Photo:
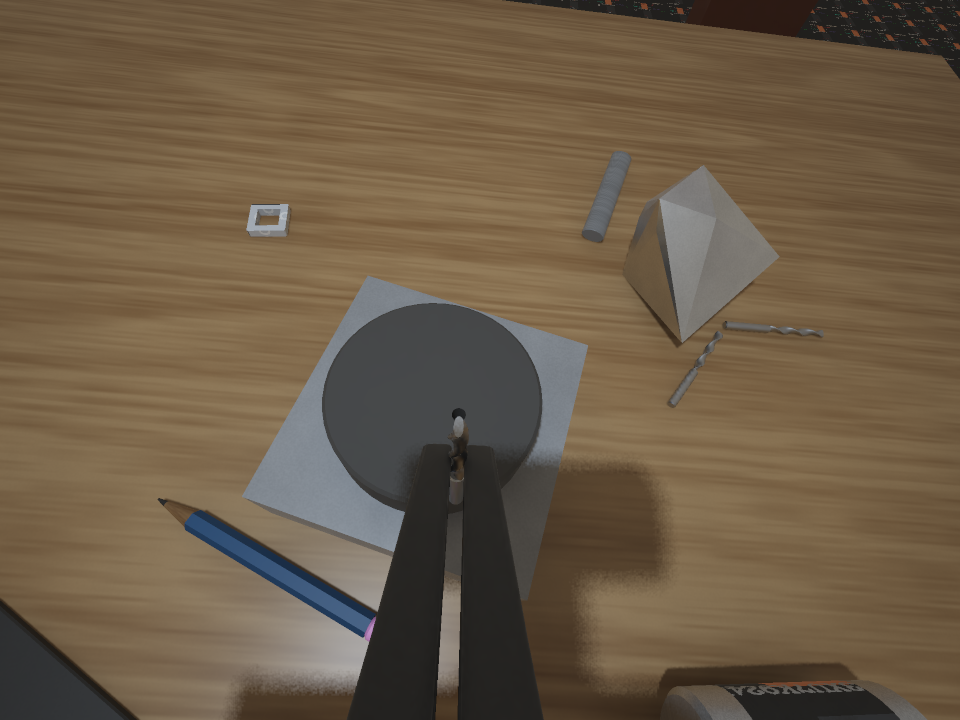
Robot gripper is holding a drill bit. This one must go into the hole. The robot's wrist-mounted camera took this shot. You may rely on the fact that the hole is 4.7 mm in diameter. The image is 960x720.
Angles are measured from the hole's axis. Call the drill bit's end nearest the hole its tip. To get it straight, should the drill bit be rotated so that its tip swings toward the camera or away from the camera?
Away from the camera

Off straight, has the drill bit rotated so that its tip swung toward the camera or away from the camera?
Toward the camera

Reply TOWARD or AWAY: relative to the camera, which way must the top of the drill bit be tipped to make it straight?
TOWARD

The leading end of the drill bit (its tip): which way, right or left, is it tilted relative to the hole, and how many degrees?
Right, 2°

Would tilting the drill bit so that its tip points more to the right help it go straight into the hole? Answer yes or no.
no

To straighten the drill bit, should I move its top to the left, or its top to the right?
Top to the right

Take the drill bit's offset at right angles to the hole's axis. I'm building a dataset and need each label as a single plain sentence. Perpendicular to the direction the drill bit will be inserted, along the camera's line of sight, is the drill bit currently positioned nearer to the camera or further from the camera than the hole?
It is positioned nearer to the camera.

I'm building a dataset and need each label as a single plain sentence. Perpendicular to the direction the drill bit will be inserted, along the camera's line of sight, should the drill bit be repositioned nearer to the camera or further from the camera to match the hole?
It should be repositioned further from the camera.

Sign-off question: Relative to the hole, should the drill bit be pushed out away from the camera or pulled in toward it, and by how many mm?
Out away from the camera, 28.6 mm
